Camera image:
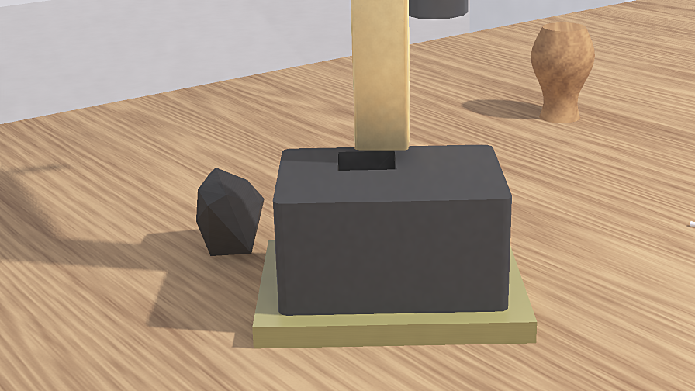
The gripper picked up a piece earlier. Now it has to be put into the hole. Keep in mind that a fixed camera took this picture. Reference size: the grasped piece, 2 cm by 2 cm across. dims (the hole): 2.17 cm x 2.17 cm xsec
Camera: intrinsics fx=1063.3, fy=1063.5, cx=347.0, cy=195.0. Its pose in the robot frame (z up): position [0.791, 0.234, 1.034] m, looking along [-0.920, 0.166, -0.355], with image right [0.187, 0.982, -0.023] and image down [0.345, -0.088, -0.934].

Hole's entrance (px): x=366, y=160
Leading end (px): x=382, y=140
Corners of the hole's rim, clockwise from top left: x=338, y=152, x=394, y=150, x=396, y=169, x=337, y=170
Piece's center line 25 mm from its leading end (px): x=381, y=77
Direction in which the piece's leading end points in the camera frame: [0.03, 0.92, 0.40]
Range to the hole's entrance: 40.2 cm
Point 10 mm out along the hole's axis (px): x=366, y=135
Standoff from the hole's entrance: 6.1 mm
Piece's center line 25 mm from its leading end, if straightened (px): x=381, y=76
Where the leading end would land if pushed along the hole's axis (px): x=382, y=155

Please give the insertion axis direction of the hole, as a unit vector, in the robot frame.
[0.00, 0.00, -1.00]

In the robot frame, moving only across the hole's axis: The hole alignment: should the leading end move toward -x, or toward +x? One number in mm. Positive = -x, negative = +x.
-4.1

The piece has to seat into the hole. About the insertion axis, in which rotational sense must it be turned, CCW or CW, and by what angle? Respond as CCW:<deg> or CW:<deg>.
CCW:5

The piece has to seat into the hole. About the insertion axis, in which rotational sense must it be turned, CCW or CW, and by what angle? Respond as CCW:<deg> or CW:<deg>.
CCW:5

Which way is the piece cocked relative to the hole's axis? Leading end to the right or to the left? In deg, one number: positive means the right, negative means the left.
0

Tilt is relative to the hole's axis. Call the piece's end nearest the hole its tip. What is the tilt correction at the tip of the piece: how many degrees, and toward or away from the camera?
3° toward the camera

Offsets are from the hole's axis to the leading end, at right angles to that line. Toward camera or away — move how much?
5.5 mm toward the camera.

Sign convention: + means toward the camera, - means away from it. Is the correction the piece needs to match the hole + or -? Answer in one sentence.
The correction is +.
